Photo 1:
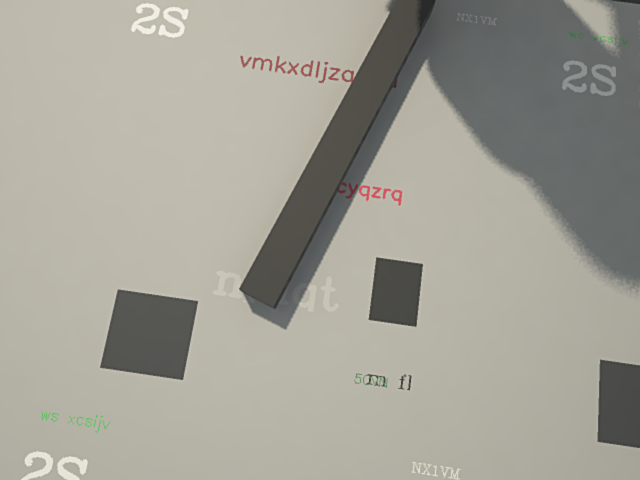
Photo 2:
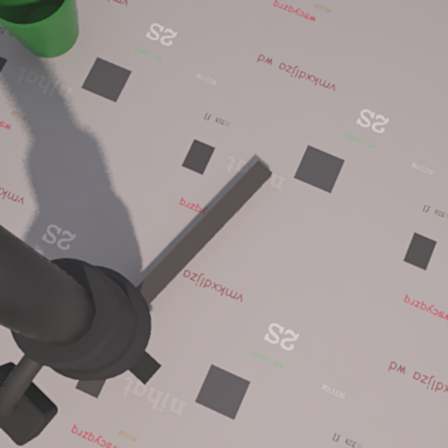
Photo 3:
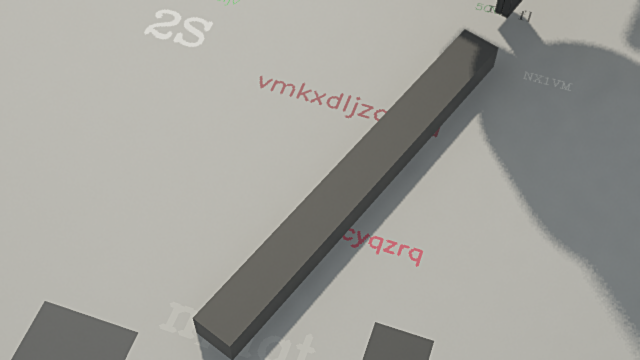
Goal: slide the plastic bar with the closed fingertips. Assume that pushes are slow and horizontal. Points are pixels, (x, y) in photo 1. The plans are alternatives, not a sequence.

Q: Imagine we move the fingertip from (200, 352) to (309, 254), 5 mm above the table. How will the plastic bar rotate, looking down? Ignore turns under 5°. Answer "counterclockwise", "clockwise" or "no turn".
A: counterclockwise

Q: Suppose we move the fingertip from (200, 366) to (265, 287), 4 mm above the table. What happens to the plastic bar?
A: It slides along with almost no turn.

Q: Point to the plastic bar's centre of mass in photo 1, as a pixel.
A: (343, 139)
